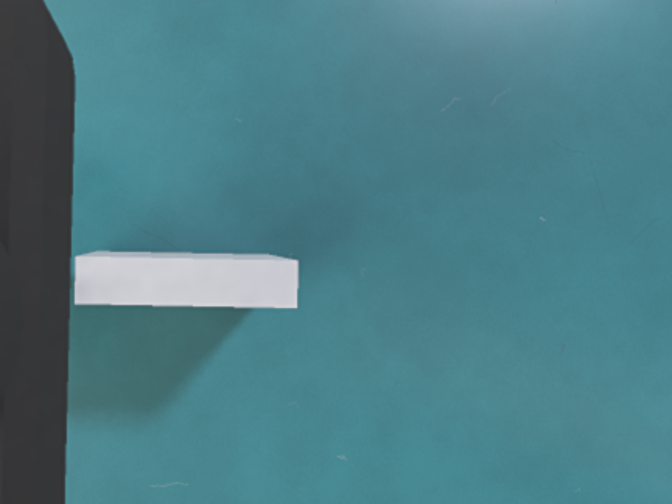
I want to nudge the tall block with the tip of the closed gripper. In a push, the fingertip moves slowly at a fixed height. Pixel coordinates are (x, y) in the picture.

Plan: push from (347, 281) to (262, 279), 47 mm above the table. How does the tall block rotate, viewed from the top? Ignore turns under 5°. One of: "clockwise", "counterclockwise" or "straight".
straight
